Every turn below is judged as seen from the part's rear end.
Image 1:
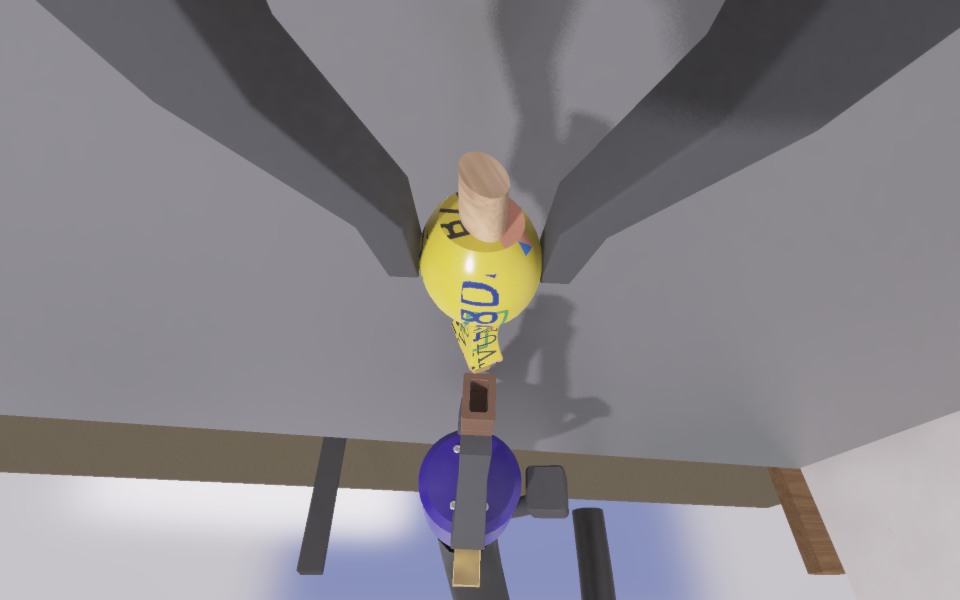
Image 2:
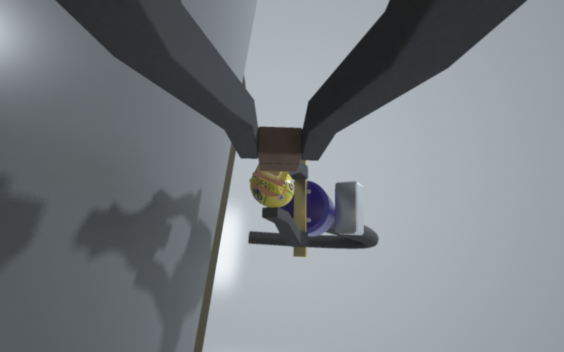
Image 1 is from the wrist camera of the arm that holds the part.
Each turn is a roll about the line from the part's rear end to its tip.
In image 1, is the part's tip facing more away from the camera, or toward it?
Away
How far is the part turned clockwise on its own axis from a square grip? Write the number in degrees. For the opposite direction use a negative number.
-23
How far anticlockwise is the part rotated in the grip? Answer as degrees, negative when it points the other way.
23
